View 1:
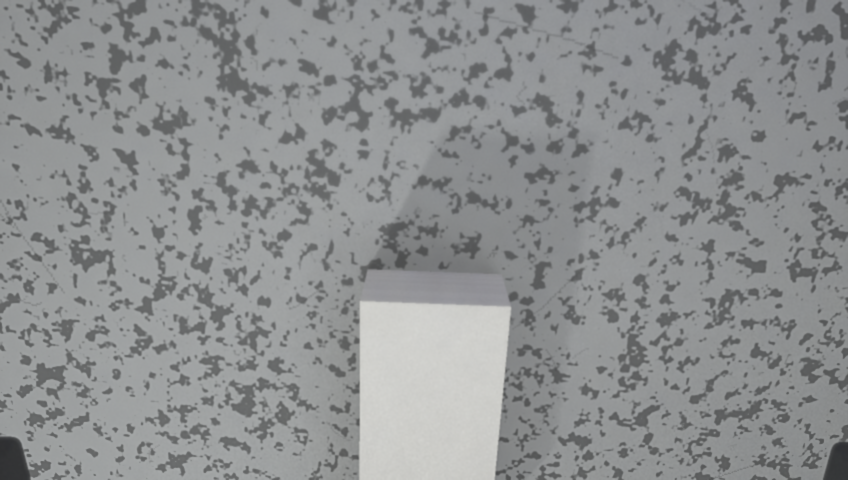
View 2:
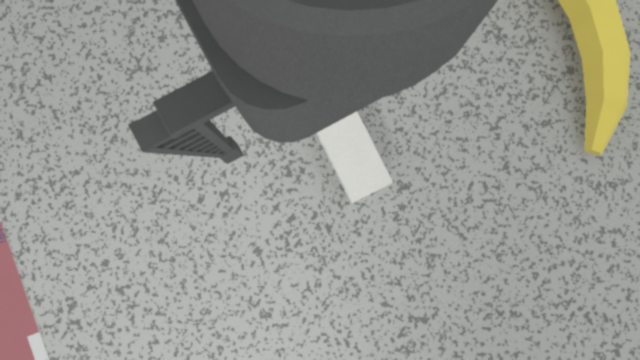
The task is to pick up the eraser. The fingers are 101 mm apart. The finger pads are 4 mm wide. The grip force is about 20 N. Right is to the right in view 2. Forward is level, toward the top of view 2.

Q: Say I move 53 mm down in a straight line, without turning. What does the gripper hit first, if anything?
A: The table
